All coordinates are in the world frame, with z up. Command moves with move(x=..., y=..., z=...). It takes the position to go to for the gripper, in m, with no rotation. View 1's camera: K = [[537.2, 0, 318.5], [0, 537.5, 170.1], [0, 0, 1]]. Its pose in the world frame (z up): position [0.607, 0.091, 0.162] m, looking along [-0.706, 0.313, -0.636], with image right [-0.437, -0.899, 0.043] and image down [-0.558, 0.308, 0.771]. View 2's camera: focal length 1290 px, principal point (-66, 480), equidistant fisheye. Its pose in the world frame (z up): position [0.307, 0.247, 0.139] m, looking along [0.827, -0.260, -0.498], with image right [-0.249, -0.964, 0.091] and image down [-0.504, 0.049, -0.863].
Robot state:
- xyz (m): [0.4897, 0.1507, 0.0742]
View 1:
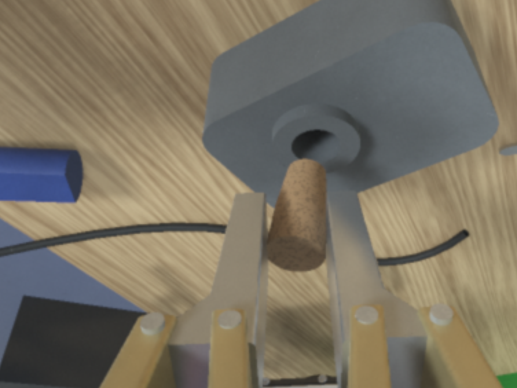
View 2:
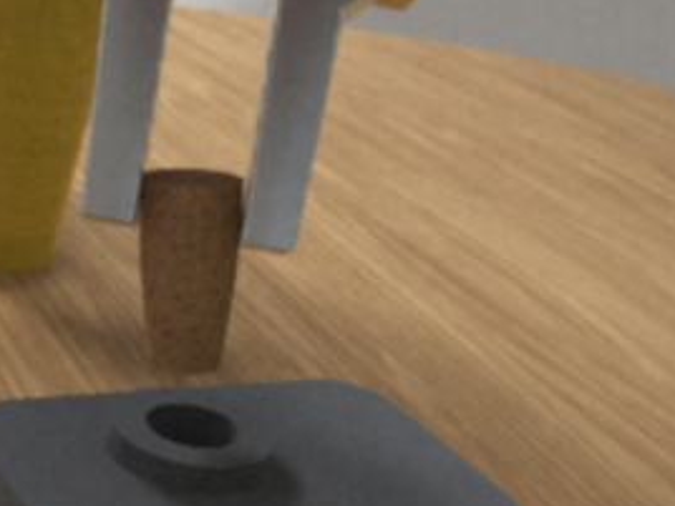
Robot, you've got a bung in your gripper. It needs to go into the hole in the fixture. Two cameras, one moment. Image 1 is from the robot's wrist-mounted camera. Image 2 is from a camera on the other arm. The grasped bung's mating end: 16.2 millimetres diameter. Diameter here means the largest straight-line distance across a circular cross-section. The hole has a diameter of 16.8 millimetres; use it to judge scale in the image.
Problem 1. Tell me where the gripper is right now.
[0.4897, 0.1507, 0.0742]
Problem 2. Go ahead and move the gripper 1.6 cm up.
move(x=0.4897, y=0.1507, z=0.0902)
